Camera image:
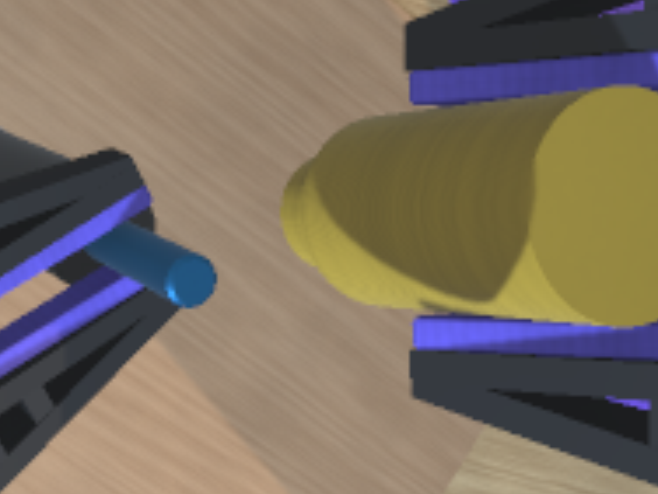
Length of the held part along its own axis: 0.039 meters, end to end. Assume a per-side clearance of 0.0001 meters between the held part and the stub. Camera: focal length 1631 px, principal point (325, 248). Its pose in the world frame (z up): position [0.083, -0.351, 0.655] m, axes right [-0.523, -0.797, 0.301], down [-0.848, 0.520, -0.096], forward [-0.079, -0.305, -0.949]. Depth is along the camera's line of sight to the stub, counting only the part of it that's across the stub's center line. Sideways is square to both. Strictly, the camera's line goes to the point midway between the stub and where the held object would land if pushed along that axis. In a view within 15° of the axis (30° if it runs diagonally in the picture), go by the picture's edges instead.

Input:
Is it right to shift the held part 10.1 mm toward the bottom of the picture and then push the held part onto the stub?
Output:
No. Swing the held part's rear end 9 deg toward the bottom of the picture and 5 deg further from the camera, pivoting on its leading end. Then make that move, and slide it straight on.
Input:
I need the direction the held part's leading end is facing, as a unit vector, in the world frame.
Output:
[0.18, 0.09, -0.98]
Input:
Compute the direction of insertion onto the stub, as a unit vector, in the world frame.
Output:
[0.34, 0.02, -0.94]
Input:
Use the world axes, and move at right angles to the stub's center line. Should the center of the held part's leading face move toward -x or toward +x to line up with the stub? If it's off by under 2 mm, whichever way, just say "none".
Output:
-x
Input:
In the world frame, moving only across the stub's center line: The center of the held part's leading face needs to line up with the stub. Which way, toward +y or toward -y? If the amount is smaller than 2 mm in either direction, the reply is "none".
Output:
+y
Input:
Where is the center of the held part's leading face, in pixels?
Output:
(331, 212)
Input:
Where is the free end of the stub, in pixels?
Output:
(193, 282)
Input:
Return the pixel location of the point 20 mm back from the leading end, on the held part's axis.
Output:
(462, 209)
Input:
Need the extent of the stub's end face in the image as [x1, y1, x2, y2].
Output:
[172, 260, 214, 304]
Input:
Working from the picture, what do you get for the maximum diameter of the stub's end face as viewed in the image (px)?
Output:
45 px
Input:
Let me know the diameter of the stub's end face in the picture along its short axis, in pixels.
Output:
40 px
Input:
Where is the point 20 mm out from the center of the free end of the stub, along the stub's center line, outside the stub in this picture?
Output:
(295, 333)
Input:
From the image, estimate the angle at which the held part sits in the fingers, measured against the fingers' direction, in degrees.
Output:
25 deg
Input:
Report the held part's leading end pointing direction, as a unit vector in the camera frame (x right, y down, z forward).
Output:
[-0.46, -0.01, 0.89]
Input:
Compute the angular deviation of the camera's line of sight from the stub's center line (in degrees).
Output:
27 deg
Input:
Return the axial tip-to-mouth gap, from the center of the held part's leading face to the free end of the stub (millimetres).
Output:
18.4 mm
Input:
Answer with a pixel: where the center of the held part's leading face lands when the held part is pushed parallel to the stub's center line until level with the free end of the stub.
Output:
(233, 177)
